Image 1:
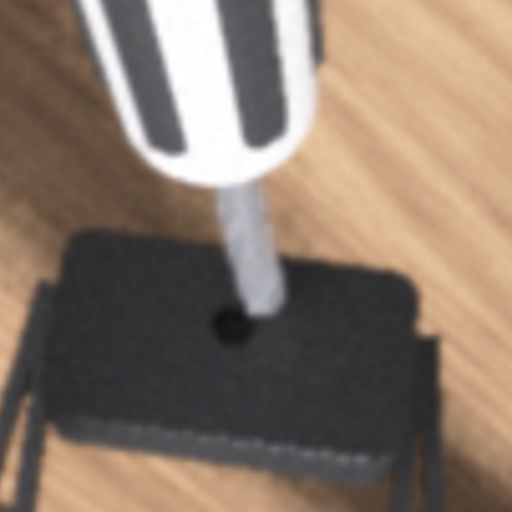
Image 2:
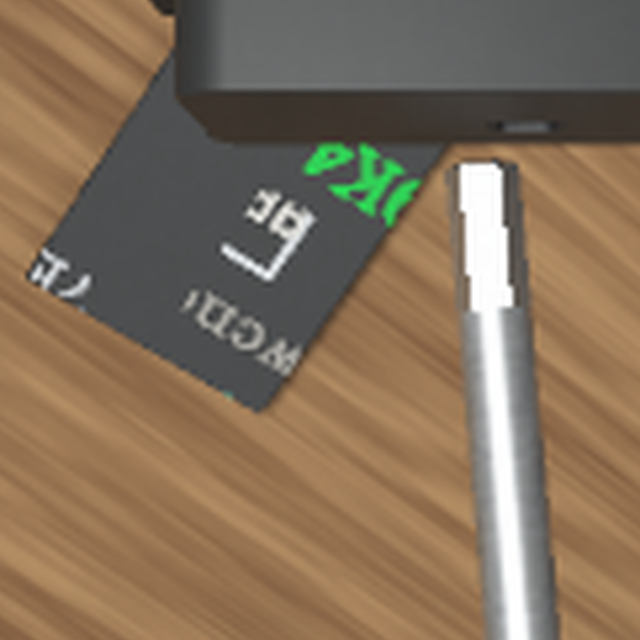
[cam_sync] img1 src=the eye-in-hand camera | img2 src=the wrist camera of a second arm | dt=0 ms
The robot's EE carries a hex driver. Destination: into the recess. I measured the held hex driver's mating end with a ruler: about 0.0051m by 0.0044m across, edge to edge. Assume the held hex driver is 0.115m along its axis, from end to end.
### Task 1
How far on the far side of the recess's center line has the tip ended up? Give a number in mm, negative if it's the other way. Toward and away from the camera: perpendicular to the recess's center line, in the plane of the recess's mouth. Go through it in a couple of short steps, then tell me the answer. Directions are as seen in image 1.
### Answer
Image 1: tip at [263, 297], recess at [233, 325]
Image 2: tip at [481, 164], recess at [526, 126]
Let g be the gap along the axis, d the offset away from image 1's camera, and s the offset to the right in image 1
s ≈ 3.3 mm
In image 1 it looks 3.5 mm out along the axis: 0.26 g + 0.97 d - 0.03 s = 3.5
In image 2 it looks 2.6 mm out along the axis: 0.99 g + 0.15 d + 0.01 s = 2.6
Solving: g = 2.1 mm, d = 3.1 mm
Answer: 3.1
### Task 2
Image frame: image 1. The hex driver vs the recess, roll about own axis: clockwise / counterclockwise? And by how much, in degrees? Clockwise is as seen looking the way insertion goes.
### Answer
Can't tell exactly from this view: probably between 14° clockwise and 15° counterclockwise. A closer look or another angle would help.
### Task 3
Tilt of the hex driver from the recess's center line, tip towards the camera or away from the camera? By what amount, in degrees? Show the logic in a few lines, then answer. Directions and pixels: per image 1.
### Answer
If it were straight, the hex driver would be seen about 16° from end-on
It's seen about 16° from end-on
Its back end leans 16 - 16 = 0°
Answer: 0°
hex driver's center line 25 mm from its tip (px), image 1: [249, 233]
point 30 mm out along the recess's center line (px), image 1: [237, 252]
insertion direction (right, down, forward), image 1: [0.02, 0.32, 0.95]
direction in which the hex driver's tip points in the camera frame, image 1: [0.11, 0.33, 0.94]
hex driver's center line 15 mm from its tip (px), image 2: [500, 383]
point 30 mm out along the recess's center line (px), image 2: [527, 579]
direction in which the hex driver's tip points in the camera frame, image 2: [-0.09, -0.99, 0.09]
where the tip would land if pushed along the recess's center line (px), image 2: [481, 133]
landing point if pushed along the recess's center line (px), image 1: [262, 302]
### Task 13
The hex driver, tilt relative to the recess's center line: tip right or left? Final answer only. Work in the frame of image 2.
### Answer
left
